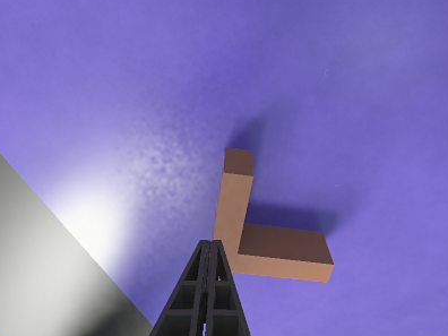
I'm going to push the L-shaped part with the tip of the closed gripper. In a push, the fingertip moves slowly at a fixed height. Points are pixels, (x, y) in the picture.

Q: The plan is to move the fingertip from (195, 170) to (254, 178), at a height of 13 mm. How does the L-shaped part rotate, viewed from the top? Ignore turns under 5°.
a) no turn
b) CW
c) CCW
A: b

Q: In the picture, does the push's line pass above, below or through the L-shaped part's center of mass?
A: Above it

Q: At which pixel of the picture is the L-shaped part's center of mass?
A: (253, 230)

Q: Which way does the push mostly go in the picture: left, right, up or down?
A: right
